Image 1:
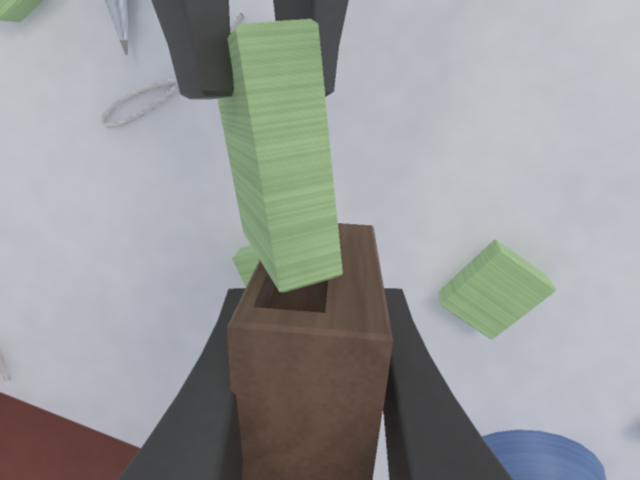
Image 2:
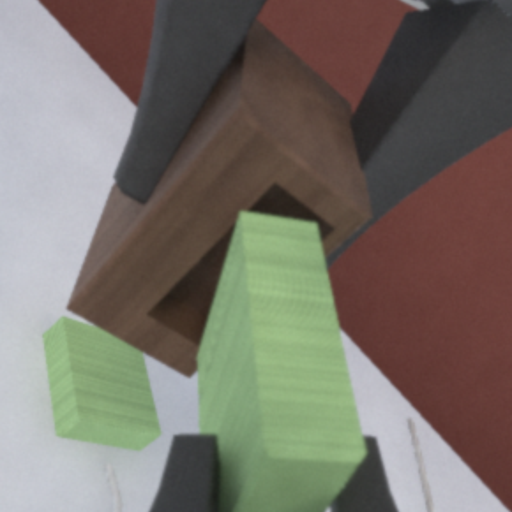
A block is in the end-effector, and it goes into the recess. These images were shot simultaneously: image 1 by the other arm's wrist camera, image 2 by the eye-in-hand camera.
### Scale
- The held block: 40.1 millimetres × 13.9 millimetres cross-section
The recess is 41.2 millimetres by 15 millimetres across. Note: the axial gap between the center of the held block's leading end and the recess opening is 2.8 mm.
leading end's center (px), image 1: (285, 252)
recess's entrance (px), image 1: (300, 263)
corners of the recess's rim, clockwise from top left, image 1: (284, 230), (332, 234), (325, 313), (253, 307)
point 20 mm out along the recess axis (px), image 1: (302, 188)
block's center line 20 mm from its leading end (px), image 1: (273, 175)
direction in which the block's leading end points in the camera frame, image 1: [0.11, 0.93, 0.35]
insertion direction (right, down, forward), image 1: [-0.04, 0.92, 0.38]
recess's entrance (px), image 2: (235, 274)
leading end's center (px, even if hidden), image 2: (250, 293)
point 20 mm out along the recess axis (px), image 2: (229, 342)
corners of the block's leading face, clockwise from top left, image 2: (243, 212), (309, 223), (256, 357), (202, 351)
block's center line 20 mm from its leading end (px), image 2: (259, 372)
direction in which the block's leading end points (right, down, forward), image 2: [-0.09, -0.75, 0.66]
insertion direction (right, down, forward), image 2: [0.01, -0.67, 0.75]
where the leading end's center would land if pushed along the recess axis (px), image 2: (251, 284)
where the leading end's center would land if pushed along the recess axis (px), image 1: (285, 262)
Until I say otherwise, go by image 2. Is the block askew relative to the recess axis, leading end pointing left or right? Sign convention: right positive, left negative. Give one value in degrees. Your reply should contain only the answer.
-6.5
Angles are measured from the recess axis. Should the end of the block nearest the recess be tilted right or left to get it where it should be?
right
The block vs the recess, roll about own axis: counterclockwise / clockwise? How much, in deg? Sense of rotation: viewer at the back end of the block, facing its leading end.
25.6° counterclockwise
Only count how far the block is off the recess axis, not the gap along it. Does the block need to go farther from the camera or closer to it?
Closer to the camera, by 2 mm.
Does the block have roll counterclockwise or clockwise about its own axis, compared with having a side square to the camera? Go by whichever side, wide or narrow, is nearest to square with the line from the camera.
clockwise
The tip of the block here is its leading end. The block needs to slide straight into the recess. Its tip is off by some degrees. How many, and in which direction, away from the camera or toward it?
6.2 degrees, toward the camera.
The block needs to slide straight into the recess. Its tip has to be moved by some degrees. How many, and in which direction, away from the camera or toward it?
6.2 degrees, away from the camera.
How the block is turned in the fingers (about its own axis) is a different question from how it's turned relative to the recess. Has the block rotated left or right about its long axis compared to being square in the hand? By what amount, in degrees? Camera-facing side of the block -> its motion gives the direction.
15.4° right
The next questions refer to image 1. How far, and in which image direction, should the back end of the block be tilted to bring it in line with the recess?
8.7° to the right
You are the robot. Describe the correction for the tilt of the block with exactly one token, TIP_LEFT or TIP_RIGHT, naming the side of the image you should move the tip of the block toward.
TIP_LEFT
